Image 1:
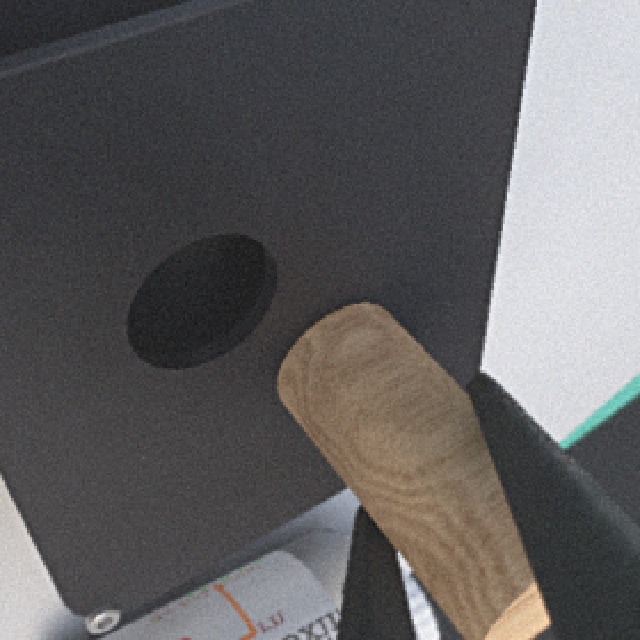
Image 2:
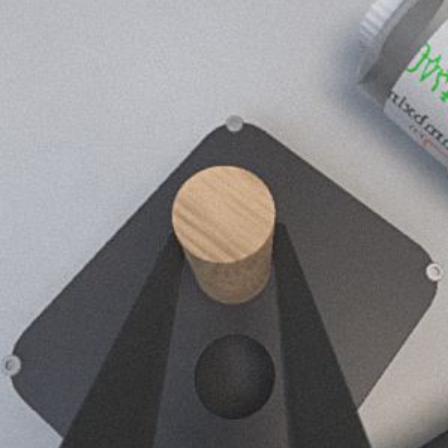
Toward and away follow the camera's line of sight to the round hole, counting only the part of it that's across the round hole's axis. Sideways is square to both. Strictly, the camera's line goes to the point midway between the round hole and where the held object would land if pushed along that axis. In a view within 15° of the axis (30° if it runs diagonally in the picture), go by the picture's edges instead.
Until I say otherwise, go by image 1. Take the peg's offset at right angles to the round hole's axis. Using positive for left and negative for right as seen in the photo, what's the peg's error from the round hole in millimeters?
-11 mm

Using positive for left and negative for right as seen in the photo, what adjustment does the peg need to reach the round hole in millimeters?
+11 mm

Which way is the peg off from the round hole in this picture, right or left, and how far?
Right, 11 mm

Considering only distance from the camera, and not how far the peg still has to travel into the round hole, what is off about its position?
It is too far from the camera

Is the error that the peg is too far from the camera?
Yes

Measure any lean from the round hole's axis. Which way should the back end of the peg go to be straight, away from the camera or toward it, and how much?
Toward the camera, 2 degrees.
